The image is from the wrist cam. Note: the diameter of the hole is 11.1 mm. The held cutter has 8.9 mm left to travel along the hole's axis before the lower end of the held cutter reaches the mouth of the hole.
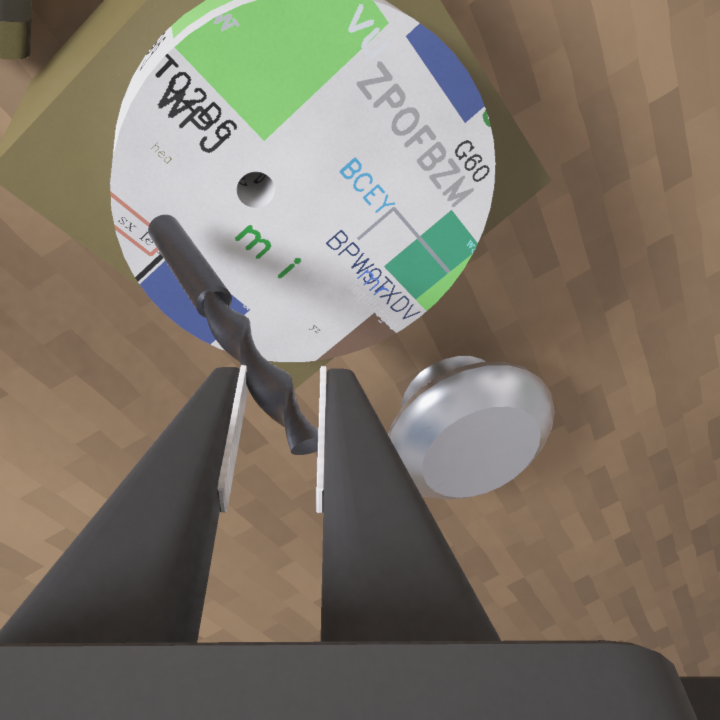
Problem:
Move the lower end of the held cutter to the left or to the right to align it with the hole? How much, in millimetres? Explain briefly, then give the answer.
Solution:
Leading end at (163,227), hole at (255,190)
Gap along the axis ≈ 8.9 mm
Pushed straight in, it lands at (162,214)
Its miss has a component of 96.0 px to the left
Scale that way ≈ 3.54 px/mm
Offset = 96.0 / 3.54 = 27.1 mm
Final answer: 27.1 mm right

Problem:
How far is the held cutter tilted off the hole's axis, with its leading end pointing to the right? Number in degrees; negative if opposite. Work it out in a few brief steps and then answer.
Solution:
Leading end at (163,227)
50 mm back along its center line: (228,323)
If it were straight, that would be at (167,330)
The difference has a component of 60.7 px to the right
At about 4.64 px/mm, that's 60.7 / 4.64 = 13.1 mm
Its back end leans asin(13.1 / 50) = 15° that way, so its leading end points to the left
Final answer: -15

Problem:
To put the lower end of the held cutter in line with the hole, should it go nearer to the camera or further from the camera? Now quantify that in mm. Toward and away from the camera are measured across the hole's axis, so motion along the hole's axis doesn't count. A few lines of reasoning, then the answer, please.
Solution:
Leading end at (163,227), hole at (255,190)
Gap along the axis ≈ 8.9 mm
Pushed straight in, it lands at (162,214)
Its miss has a component of 12.1 px further from the camera
Scale that way ≈ 3.29 px/mm
Offset = 12.1 / 3.29 = 3.7 mm
Final answer: 3.7 mm nearer

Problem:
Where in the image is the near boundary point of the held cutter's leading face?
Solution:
(160,216)

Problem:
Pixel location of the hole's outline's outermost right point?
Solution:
(274,187)

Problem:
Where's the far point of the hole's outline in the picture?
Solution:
(258,207)
